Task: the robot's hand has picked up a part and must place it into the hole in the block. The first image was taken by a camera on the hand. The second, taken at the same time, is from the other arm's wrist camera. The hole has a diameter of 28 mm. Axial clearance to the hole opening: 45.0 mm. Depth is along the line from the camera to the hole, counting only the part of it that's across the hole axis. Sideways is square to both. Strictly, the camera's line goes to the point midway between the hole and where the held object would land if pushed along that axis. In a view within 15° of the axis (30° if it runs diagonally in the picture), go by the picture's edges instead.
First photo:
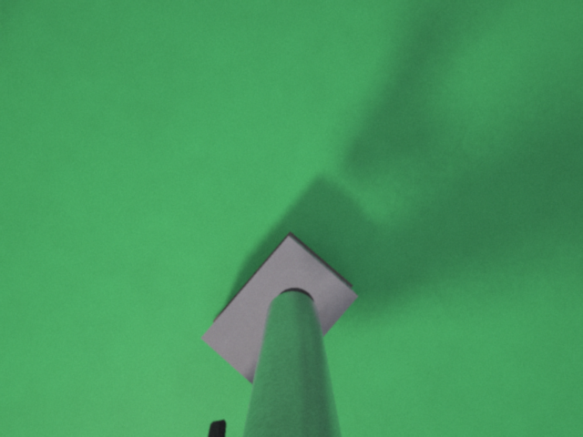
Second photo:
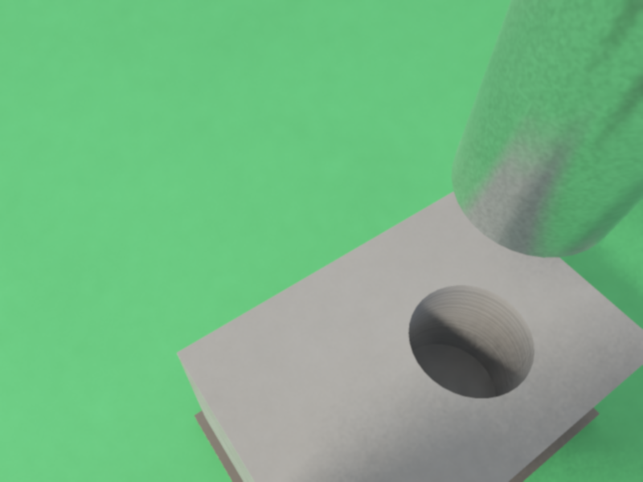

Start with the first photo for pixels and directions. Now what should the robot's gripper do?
Tilt the part's tail end 10° toward the top of the picture, pivoting on its tip. Shift the part 6.2 mm toward the bottom of the picture. Then guide it straight in.
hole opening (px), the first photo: [294, 308]
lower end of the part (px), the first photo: [292, 316]
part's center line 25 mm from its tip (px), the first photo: [292, 340]
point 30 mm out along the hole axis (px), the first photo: [293, 321]
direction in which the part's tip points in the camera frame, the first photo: [0.00, -0.13, 0.99]
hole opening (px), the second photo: [470, 338]
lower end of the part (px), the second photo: [535, 182]
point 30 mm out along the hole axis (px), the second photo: [509, 263]
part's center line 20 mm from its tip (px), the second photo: [586, 101]
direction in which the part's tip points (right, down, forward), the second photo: [0.00, 0.44, 0.90]
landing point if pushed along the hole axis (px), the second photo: [472, 314]
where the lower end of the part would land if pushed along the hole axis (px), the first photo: [294, 299]

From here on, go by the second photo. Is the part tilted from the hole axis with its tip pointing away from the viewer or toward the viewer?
away

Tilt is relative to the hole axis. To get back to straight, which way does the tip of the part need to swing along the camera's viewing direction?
Toward the camera
